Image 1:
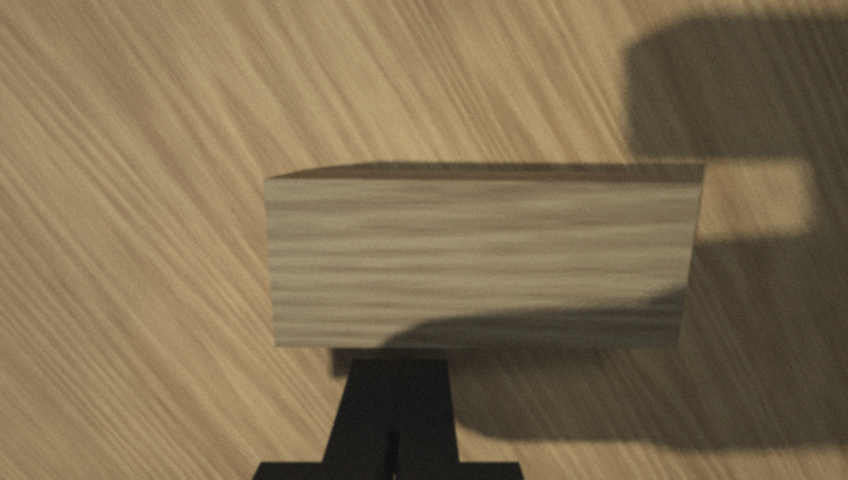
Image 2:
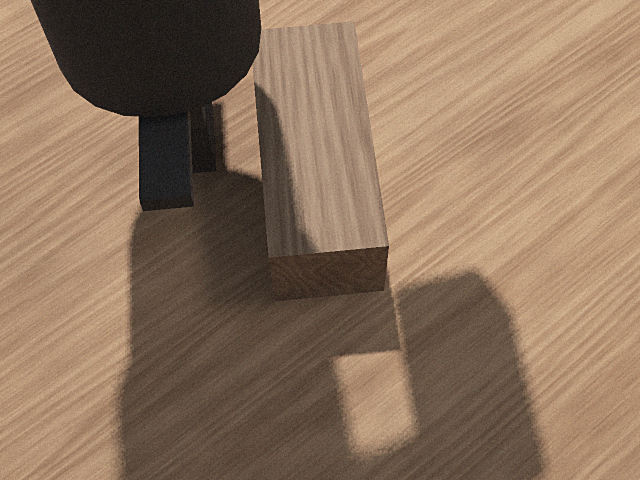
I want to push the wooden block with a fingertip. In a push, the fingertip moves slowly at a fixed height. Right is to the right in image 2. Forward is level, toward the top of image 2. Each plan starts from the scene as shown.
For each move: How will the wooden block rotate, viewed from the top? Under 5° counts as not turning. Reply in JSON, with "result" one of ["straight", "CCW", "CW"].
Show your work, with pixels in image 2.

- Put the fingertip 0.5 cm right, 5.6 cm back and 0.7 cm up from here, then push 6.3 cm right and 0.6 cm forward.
Center of mass: (315, 158)
Path: (198, 279) to (394, 260)
Looking along the push, its line passes 3.9 cm right of the center of mass.
Pushing on the right turns it counterclockwise.
Answer: {"result": "CCW"}

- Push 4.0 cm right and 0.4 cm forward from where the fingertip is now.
Center of mass: (315, 158)
Path: (196, 144) to (309, 133)
Looking along the push, its line passes 1.8 cm left of the center of mass.
Pushing on the left turns it clockwise.
Answer: {"result": "CW"}

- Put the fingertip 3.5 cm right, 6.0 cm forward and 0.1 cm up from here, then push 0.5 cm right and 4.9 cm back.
Center of mass: (315, 158)
Path: (297, 10) to (309, 114)
The line of the push goes through the center of mass.
That leaves almost no lever to turn it.
Answer: {"result": "straight"}
